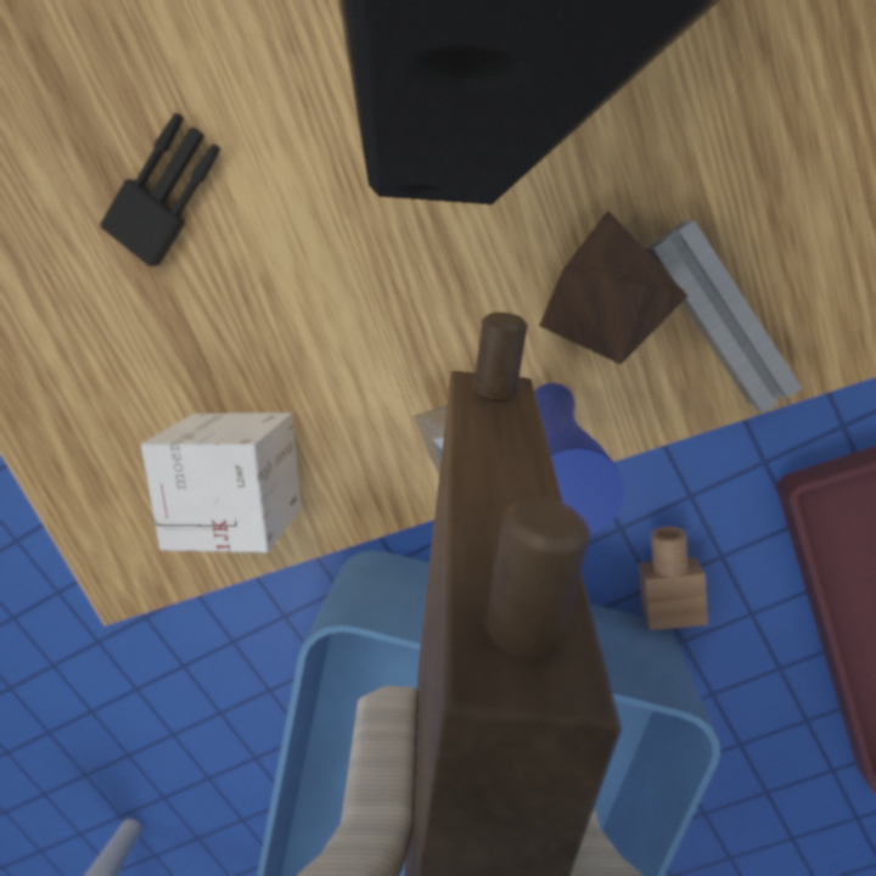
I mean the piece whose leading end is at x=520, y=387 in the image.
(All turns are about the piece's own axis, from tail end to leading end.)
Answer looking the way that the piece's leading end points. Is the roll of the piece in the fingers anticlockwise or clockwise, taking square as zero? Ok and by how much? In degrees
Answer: 1° anticlockwise

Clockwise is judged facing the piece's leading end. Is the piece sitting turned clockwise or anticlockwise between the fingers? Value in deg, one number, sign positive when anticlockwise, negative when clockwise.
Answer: -1

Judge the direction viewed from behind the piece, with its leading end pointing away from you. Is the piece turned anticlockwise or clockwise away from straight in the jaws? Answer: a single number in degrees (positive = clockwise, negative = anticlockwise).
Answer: -1
